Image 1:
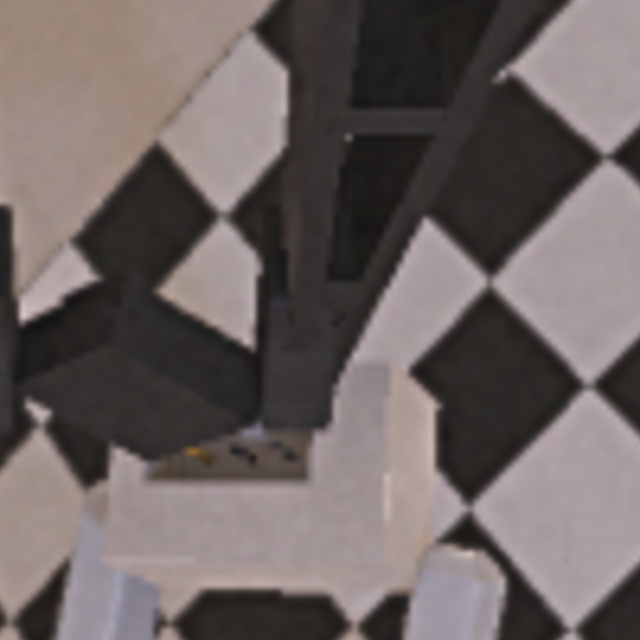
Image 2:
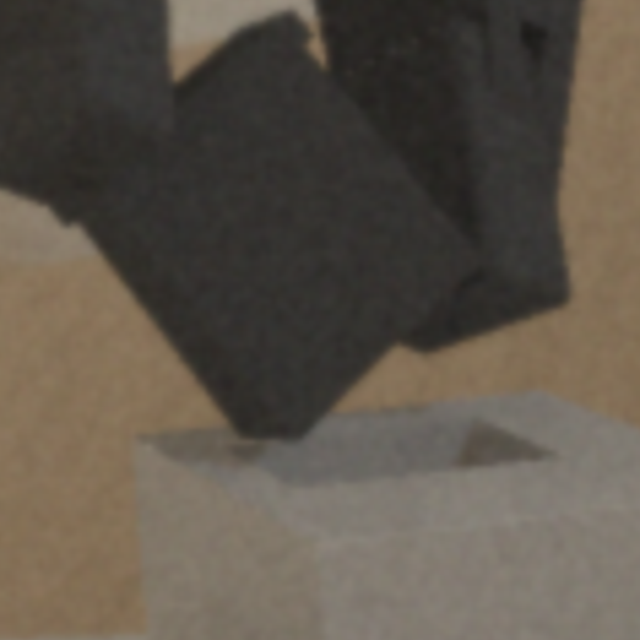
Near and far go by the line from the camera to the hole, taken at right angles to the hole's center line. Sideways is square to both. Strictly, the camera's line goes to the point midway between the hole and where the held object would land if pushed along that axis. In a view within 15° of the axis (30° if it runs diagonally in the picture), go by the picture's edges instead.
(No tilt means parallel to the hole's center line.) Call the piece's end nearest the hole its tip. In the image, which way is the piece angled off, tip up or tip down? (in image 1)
Tip down
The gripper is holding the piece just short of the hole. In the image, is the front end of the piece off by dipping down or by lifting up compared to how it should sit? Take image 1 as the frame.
down
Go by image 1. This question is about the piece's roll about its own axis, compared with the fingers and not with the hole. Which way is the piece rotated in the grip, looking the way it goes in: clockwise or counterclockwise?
clockwise
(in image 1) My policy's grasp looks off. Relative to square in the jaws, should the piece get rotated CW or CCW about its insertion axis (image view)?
CCW
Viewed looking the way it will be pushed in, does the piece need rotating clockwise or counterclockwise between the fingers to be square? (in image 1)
counterclockwise
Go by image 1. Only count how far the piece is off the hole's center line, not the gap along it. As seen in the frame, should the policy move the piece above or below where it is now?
Below
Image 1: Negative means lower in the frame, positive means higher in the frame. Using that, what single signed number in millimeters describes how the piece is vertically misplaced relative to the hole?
+1.7 mm
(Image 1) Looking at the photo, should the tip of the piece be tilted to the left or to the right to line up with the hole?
To the left.
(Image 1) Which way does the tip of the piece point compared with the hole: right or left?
Right
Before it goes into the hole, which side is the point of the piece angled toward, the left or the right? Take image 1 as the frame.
It's angled toward the right.
